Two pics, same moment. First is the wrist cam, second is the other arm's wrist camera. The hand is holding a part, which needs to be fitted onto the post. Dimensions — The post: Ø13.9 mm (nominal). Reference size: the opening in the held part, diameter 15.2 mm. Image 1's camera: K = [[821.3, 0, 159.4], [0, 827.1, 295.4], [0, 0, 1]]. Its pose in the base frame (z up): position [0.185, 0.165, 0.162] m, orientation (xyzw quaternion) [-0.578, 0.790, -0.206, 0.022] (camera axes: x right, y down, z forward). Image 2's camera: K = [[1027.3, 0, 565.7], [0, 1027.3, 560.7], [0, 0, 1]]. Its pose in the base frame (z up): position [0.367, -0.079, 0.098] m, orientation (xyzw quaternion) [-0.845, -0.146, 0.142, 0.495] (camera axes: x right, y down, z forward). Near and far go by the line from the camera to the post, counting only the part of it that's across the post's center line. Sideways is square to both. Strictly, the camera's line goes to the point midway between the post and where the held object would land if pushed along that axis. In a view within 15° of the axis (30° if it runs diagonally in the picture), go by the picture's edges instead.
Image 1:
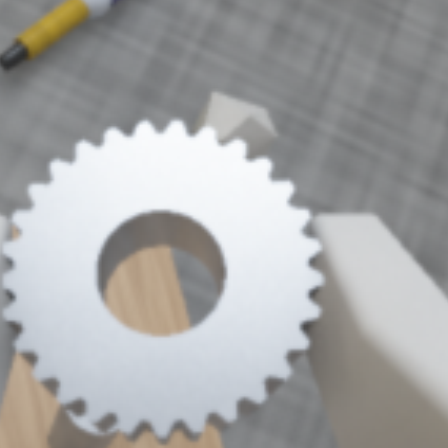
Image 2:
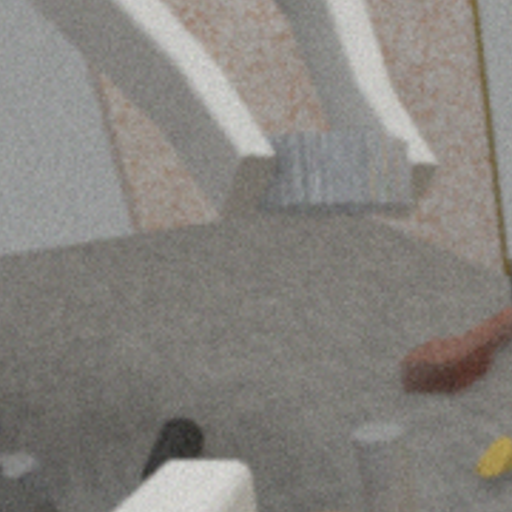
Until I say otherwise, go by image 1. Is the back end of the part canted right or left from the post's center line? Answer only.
Left
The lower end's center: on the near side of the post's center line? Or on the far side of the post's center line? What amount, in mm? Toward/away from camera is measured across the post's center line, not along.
Near side, 0.2 mm
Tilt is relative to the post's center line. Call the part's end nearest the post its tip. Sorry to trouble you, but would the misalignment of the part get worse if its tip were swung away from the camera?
Yes
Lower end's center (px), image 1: (161, 301)
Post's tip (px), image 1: (100, 398)
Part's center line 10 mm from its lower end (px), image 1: (161, 282)
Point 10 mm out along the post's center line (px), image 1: (108, 385)
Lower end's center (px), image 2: (332, 209)
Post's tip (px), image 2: (378, 431)
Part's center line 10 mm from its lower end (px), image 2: (328, 164)
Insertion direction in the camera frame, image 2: [0.09, 0.88, 0.47]
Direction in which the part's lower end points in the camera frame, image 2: [0.04, 0.97, 0.25]
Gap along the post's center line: 56.2 mm
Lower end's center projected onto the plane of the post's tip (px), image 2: (375, 432)
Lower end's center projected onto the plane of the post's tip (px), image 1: (102, 401)
